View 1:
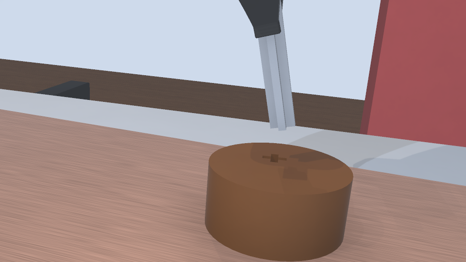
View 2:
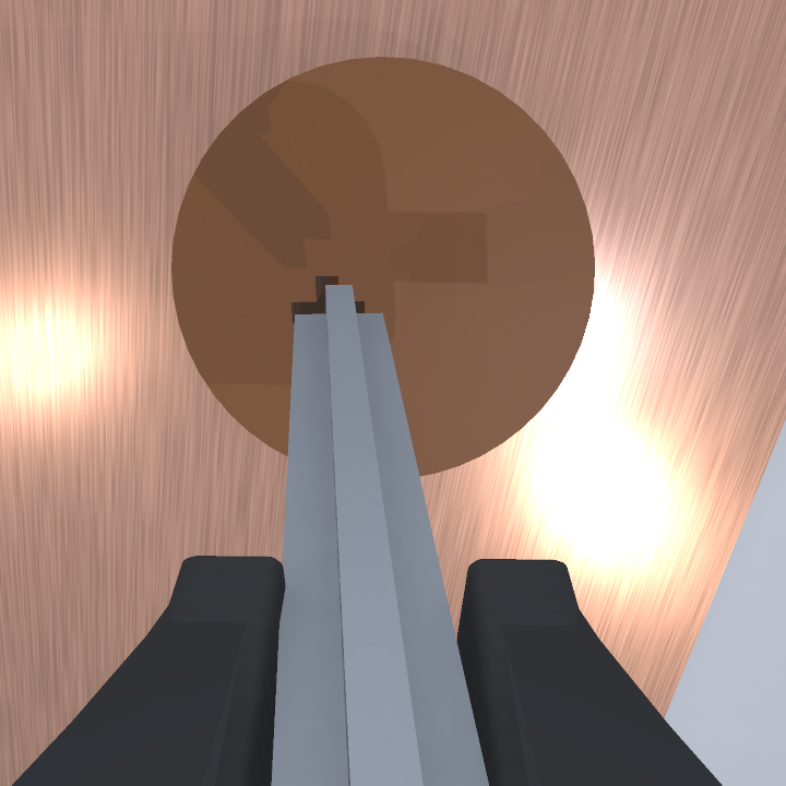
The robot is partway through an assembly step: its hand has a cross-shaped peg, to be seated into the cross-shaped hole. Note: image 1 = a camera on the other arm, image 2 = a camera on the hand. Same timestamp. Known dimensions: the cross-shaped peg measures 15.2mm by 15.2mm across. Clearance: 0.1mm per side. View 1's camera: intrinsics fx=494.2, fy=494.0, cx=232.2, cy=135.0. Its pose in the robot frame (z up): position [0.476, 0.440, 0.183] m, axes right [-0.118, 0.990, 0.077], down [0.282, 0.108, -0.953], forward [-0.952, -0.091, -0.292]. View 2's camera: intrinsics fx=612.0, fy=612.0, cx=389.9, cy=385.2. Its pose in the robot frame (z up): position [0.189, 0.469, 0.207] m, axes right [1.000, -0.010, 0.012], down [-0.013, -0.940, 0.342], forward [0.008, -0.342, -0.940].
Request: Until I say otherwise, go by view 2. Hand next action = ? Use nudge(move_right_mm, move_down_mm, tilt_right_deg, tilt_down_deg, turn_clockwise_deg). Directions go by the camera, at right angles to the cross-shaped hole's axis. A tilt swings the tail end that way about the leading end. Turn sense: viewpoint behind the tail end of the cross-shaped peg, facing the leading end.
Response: nudge(-3.9, 3.1, -6, -13, -2)
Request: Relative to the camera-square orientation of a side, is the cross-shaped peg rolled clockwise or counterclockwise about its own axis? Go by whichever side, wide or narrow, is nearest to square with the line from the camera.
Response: clockwise
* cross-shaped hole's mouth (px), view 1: (274, 158)
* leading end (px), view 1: (282, 126)
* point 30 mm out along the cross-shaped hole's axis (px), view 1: (279, 112)
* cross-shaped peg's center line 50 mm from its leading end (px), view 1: (272, 46)
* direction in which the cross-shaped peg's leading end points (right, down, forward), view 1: [0.15, 0.92, 0.35]
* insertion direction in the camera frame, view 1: [-0.08, 0.95, 0.29]
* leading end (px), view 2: (339, 325)
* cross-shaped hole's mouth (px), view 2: (328, 312)
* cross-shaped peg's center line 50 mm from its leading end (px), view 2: (357, 538)
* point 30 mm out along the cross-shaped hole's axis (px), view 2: (313, 354)
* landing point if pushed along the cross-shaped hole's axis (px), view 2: (346, 298)
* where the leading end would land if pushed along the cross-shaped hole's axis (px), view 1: (279, 160)
